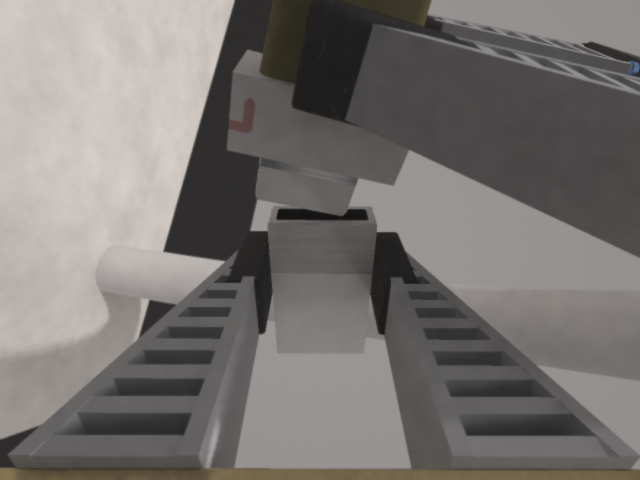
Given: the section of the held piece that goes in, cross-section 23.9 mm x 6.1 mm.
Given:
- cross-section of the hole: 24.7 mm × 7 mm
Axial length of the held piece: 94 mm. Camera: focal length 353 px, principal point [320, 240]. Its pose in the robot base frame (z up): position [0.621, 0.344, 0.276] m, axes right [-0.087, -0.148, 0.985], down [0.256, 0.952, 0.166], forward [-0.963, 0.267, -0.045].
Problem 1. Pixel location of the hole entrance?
[322, 214]

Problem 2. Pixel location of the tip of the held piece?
[301, 201]

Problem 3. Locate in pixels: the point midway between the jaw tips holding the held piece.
[311, 40]

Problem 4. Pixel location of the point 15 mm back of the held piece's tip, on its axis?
[313, 150]

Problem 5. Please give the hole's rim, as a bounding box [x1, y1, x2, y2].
[275, 208, 369, 220]

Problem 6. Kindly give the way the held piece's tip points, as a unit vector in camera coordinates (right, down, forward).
[-0.24, 0.74, 0.63]

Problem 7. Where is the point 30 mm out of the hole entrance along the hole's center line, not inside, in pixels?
[323, 97]

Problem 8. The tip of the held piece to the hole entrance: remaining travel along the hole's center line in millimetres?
4.2 mm

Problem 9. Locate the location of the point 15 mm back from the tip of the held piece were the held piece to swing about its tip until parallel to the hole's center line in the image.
[299, 145]

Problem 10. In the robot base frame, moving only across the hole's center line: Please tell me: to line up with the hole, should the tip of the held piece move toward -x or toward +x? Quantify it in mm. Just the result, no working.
-x, 1.3 mm

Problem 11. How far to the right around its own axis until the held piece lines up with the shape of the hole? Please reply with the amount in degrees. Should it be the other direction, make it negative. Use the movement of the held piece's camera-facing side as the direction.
-1

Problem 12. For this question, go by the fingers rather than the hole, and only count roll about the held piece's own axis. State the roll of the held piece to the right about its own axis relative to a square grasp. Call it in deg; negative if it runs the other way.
6

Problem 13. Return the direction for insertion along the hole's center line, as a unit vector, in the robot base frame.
[-0.28, 0.95, 0.11]

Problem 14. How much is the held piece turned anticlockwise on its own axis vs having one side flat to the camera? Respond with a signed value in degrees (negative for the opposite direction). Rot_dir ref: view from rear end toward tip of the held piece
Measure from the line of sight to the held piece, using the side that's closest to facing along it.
6

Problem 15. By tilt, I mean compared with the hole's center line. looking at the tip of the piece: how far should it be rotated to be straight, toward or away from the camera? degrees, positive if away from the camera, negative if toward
-9°

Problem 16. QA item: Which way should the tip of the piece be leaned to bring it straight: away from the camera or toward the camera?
The tip should be leaned 9° toward the camera.

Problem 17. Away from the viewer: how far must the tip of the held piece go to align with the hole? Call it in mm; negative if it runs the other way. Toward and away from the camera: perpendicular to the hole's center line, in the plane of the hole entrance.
0.8

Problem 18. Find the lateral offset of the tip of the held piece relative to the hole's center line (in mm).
5.7 mm
